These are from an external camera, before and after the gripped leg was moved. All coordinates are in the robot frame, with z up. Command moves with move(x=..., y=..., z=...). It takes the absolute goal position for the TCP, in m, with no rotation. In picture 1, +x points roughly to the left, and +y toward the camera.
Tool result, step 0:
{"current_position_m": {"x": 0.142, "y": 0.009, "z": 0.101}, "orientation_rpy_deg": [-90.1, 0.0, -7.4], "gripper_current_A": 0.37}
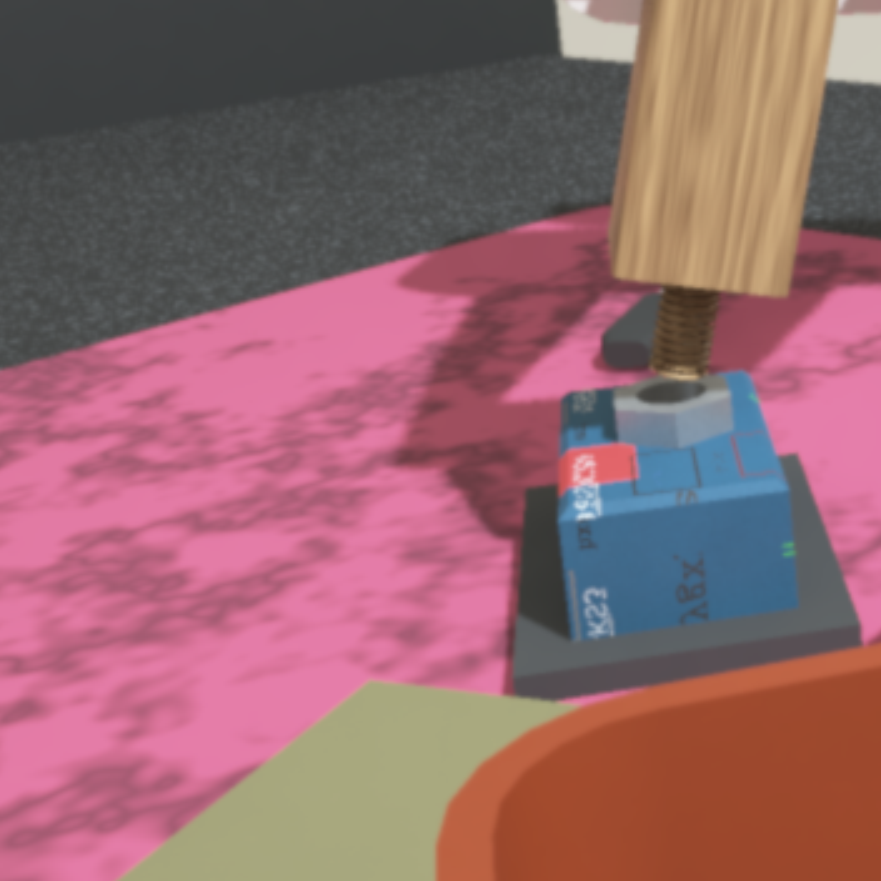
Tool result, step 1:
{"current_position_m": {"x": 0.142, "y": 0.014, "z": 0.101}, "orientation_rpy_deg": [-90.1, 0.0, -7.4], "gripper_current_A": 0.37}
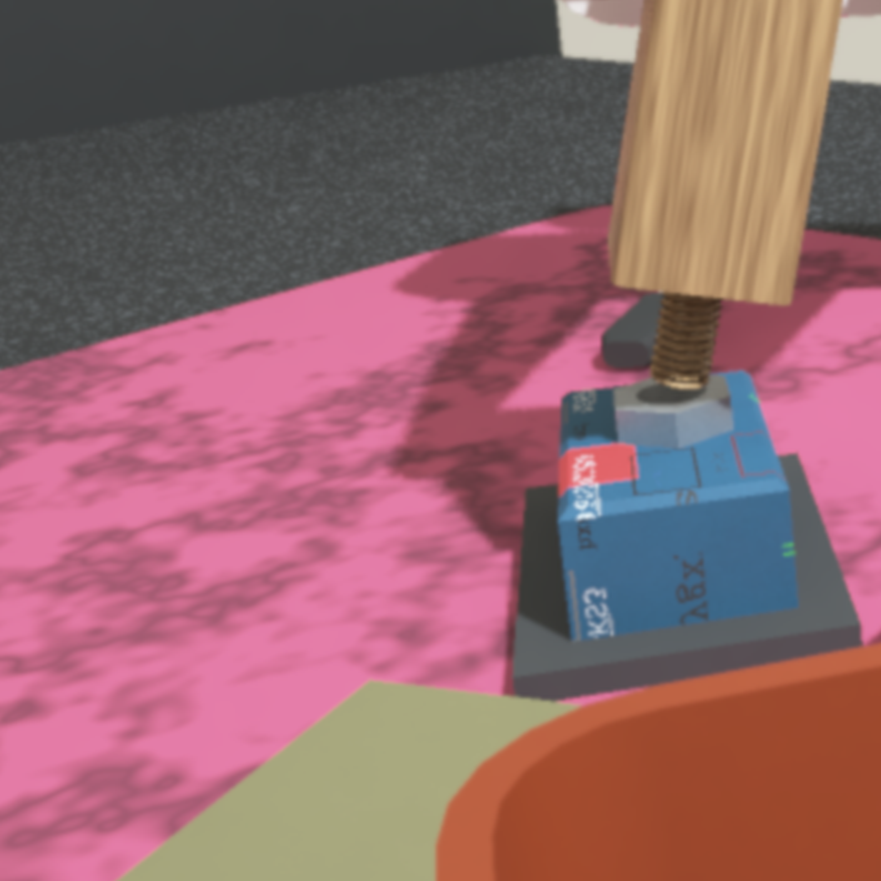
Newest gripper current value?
0.37 A

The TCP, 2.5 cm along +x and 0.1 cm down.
move(x=0.167, y=0.014, z=0.100)

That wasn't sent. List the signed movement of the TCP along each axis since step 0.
{"x": 0.000, "y": 0.005, "z": 0.000}
